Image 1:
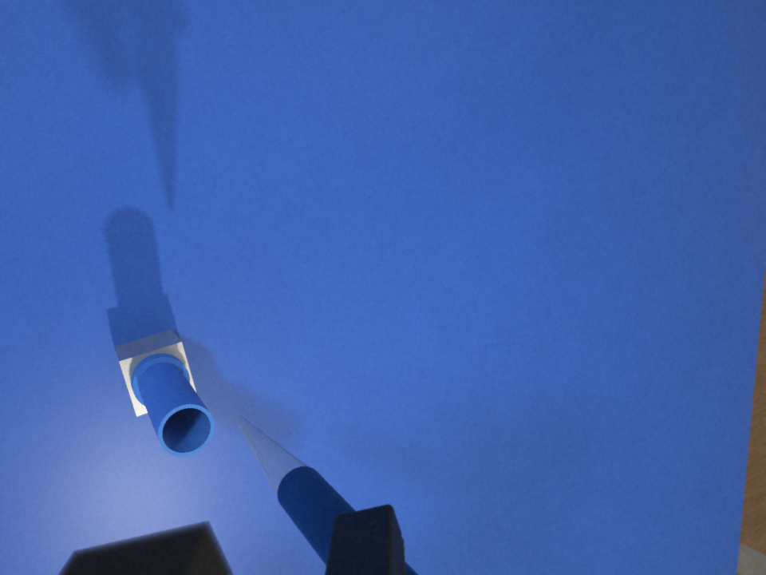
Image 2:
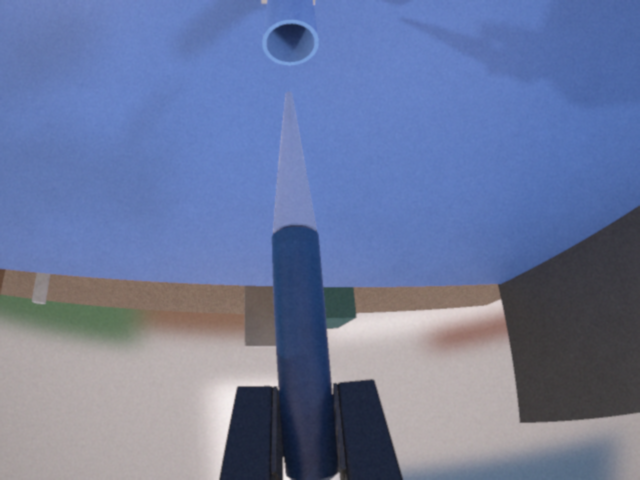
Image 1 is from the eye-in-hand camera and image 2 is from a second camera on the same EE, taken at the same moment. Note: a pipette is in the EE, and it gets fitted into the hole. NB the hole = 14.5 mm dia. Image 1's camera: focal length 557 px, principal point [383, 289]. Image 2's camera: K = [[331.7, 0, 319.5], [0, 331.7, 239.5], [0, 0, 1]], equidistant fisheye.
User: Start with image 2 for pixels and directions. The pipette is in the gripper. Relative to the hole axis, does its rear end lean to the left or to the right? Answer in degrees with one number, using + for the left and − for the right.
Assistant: -1

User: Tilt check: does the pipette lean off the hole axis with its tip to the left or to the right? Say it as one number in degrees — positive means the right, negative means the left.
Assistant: -1

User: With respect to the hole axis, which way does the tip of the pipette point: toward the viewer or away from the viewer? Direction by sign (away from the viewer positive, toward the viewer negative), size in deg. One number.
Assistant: -1

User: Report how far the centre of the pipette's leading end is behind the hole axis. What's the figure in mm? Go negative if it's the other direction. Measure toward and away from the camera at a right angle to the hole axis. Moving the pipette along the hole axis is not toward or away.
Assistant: 15.1

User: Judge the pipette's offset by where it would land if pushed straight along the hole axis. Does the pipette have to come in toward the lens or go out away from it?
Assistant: in
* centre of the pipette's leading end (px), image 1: [239, 418]
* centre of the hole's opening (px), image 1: [186, 430]
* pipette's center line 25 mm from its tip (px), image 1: [265, 449]
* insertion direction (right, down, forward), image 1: [-0.50, -0.15, 0.85]
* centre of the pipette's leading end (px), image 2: [288, 93]
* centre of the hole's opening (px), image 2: [290, 43]
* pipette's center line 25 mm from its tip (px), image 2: [291, 153]
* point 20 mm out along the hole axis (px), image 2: [291, 82]
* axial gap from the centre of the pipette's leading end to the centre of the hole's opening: 6.7 mm
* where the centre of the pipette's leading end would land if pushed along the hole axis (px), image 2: [288, 81]
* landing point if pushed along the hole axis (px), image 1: [233, 411]

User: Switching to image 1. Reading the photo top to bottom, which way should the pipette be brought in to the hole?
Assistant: Toward the bottom

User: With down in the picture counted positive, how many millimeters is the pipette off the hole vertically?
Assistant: -3.2 mm
